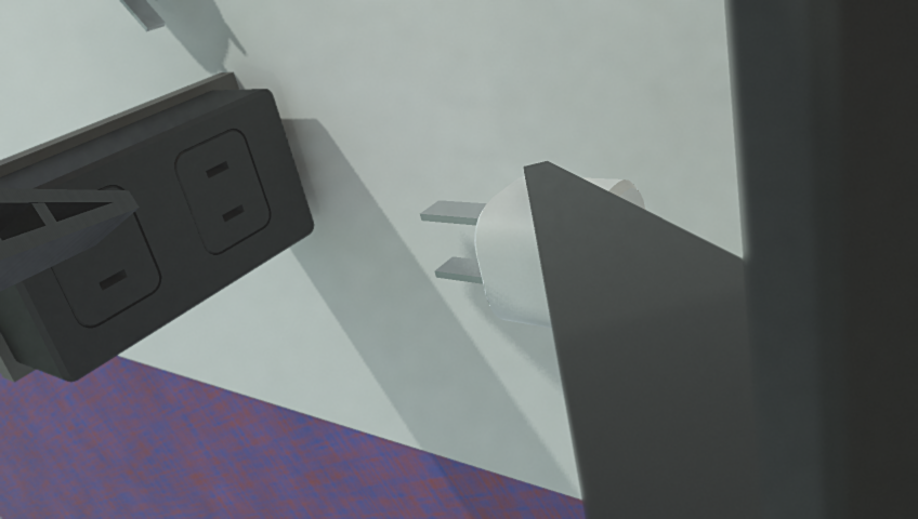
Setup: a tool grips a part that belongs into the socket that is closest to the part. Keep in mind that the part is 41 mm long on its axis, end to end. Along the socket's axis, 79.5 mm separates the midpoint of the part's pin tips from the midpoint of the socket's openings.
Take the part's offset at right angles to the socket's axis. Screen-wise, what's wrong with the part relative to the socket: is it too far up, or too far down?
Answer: It's too far down on the screen.
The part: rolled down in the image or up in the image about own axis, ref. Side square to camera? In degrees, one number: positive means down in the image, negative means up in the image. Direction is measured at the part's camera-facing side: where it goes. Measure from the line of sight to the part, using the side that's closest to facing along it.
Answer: 30.3
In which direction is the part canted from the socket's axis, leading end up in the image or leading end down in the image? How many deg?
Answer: down, 0.3 degrees
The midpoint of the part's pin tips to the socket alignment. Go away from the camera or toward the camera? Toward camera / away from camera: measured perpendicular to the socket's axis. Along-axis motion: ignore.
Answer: away
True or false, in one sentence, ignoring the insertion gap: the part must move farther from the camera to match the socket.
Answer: True, it must move farther from the camera.
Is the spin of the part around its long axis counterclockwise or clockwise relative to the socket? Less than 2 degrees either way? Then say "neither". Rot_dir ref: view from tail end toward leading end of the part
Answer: neither
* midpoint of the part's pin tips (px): (436, 238)
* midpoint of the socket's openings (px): (225, 191)
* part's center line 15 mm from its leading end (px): (497, 245)
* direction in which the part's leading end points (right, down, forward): [-0.79, -0.10, 0.60]
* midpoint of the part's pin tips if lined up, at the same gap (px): (460, 211)
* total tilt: 0.6 degrees
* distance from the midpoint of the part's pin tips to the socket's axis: 9.4 mm
